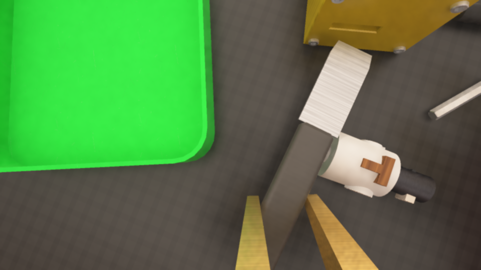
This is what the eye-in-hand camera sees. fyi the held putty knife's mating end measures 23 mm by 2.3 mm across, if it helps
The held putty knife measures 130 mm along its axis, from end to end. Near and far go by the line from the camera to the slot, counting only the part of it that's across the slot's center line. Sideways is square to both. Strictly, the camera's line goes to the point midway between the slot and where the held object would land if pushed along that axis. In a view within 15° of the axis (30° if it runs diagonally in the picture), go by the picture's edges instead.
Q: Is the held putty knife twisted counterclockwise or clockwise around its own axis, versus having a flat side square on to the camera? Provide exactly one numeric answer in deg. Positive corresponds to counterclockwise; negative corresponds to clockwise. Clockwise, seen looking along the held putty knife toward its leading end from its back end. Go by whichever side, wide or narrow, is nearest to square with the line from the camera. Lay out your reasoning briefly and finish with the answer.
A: Across its leading end, its midline runs from (338, 40) to (371, 56)
Square to the camera, that would run from (336, 43) to (373, 54)
So it's rolled about 15° clockwise
So: -15
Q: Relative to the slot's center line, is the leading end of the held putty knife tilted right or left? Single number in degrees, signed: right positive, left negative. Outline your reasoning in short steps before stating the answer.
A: Leading end at (354, 48)
50 mm back along its center line: (317, 128)
If it were straight, that would be at (347, 137)
The difference has a component of 30.3 px left
At about 1.99 px/mm, that's 30.3 / 1.99 = 15.2 mm
Its back end leans asin(15.2 / 50) = 18° that way, so its leading end points right
So: 18
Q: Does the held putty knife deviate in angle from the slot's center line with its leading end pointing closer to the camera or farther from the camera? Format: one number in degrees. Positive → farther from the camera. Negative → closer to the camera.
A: 8
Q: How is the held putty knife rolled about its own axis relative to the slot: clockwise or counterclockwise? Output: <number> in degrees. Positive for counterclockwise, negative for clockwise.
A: -3
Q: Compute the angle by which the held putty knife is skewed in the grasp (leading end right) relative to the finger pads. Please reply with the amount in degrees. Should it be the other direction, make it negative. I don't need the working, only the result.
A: 27
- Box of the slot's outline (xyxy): [330, 23, 381, 32]
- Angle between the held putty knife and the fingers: 64 degrees
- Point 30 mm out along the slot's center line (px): (351, 78)
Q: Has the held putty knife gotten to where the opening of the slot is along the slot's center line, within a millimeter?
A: No
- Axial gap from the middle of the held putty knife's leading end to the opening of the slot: 13.2 mm
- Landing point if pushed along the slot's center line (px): (356, 26)
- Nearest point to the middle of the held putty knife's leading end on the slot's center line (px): (353, 50)
